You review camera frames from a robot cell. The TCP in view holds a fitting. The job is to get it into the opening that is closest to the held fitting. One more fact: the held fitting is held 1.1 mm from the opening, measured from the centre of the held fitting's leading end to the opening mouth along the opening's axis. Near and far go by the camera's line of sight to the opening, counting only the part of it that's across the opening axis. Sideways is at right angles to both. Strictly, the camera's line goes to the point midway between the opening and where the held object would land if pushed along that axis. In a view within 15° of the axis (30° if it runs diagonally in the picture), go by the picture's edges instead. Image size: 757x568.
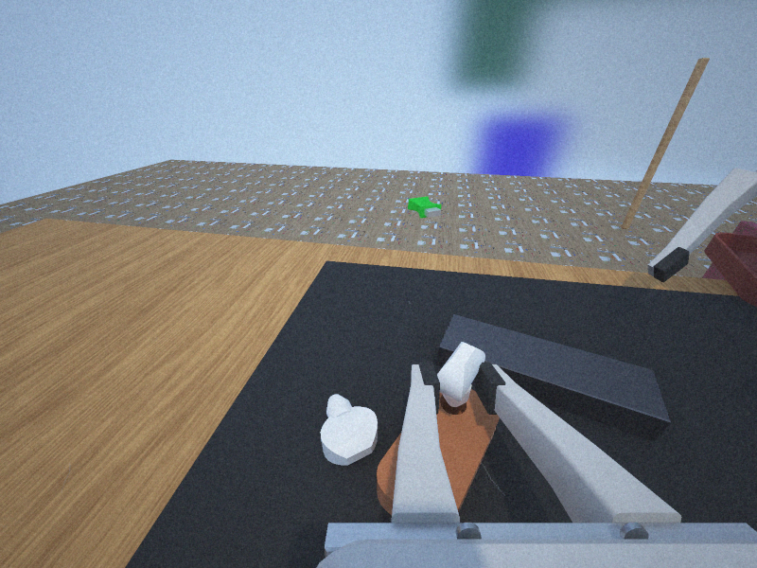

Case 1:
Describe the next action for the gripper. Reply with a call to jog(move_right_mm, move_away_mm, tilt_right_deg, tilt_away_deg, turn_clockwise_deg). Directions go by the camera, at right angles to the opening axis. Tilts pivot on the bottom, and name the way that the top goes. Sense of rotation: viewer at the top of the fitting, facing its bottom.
jog(-0.1, 0.0, 0, 0, 0)
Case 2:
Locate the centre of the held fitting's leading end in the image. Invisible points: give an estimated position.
[453, 401]
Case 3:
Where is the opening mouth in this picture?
[453, 402]
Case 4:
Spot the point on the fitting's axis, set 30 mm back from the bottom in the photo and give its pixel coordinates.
[462, 358]
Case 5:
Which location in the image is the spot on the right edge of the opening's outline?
[466, 406]
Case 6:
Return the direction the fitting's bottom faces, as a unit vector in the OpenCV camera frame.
[0.00, 0.84, 0.55]
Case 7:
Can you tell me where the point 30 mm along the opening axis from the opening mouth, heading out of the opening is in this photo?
[462, 360]
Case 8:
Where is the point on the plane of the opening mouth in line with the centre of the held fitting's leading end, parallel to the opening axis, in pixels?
[453, 402]
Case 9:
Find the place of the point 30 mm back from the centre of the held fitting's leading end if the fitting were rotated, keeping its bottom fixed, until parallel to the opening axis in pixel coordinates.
[462, 358]
